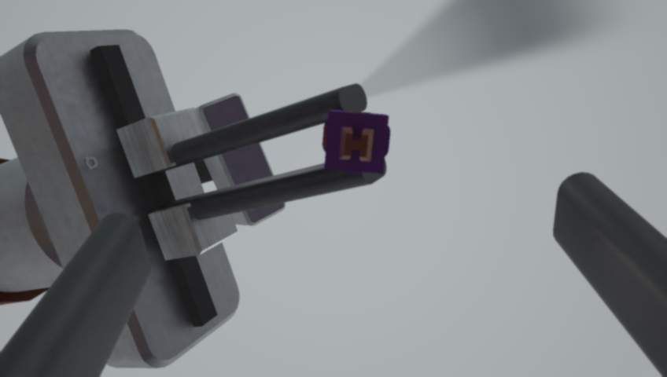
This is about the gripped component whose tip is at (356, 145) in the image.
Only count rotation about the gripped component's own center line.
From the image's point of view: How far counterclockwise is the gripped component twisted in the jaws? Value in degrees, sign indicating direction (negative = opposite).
-22.1
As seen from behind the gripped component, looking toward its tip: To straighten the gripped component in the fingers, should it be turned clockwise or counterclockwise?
clockwise
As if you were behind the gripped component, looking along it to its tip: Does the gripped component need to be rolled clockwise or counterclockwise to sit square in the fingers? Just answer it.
clockwise
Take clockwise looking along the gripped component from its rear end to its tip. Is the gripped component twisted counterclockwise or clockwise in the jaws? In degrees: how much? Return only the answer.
counterclockwise, 22.1 degrees
